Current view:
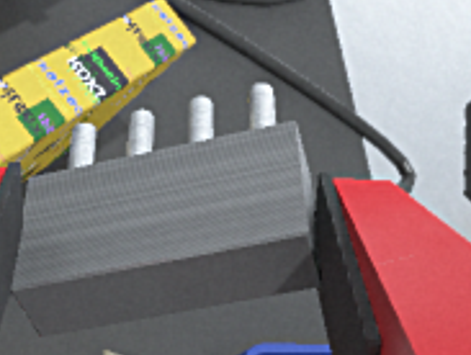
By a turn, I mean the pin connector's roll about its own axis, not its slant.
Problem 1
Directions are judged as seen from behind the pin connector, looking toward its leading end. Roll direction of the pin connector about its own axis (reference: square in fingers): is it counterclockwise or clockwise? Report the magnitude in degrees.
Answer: 17.9 degrees counterclockwise
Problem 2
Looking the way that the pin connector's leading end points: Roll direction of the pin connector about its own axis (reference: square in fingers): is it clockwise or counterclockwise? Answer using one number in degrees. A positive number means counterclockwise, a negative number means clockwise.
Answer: 17.9
